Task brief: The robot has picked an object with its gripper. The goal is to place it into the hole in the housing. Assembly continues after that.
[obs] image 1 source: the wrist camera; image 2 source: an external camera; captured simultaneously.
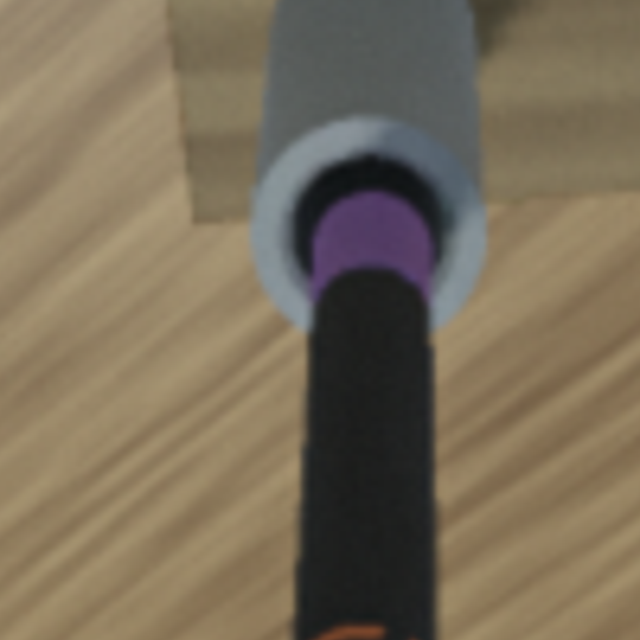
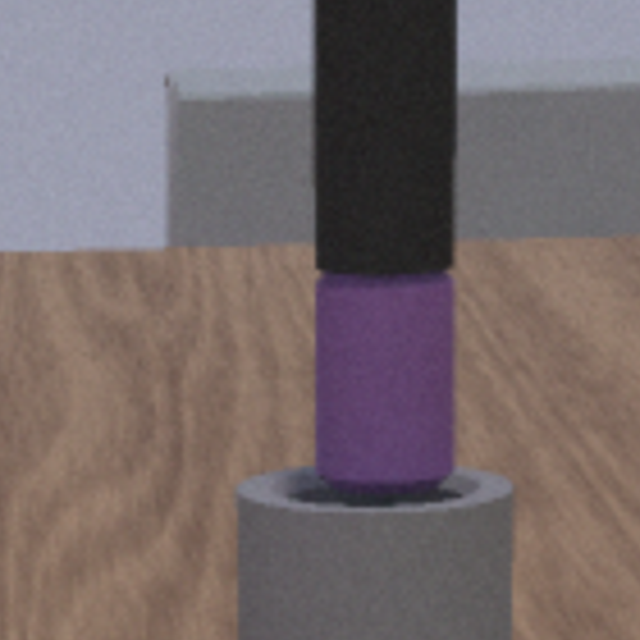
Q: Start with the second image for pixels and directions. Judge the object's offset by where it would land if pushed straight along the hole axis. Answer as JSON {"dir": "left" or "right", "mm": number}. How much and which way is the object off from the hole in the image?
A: {"dir": "right", "mm": 0.7}
